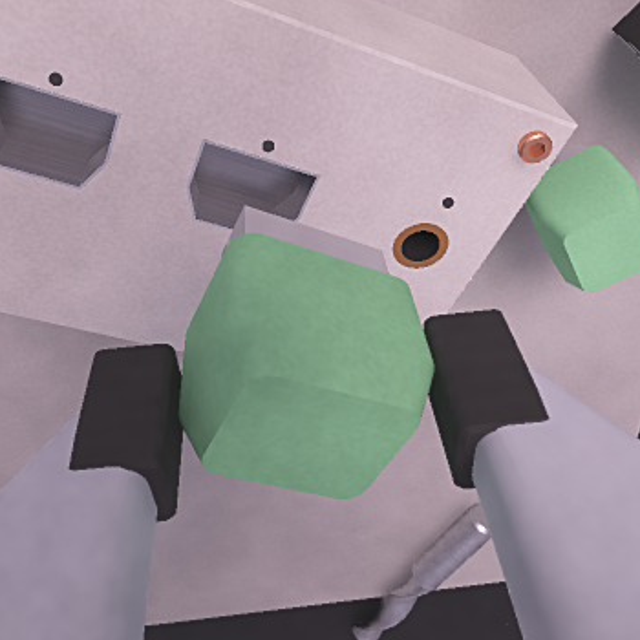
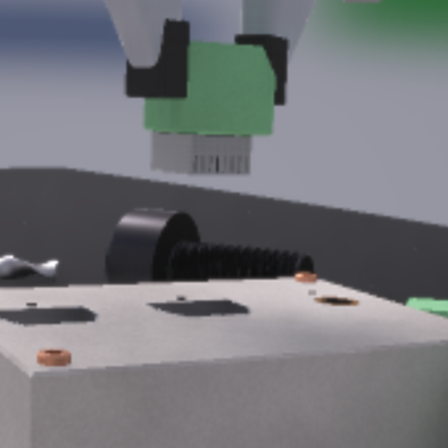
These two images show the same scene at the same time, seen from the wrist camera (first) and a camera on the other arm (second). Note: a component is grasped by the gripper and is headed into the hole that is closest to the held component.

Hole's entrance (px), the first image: (247, 195)
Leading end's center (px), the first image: (292, 268)
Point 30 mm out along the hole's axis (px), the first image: (249, 320)
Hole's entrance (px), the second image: (202, 308)
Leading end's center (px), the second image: (205, 172)
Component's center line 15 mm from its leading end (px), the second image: (208, 100)
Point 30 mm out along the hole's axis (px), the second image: (209, 160)
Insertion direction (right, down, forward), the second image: [-0.04, 0.98, 0.17]
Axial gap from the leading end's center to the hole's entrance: 27.0 mm
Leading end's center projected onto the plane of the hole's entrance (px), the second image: (199, 300)
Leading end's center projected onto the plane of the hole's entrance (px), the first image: (281, 163)

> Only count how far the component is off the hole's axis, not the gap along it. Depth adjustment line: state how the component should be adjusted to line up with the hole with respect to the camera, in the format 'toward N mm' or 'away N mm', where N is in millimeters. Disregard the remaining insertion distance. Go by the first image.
away 5.8 mm

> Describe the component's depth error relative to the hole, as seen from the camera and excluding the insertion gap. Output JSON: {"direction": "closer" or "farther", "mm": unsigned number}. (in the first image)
{"direction": "closer", "mm": 5.8}

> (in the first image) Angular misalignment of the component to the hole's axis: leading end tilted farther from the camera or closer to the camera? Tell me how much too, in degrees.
0°

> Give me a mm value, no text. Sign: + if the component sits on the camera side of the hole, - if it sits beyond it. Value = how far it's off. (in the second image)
-8.3

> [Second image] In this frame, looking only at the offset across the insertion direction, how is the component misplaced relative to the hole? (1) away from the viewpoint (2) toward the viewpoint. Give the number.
1
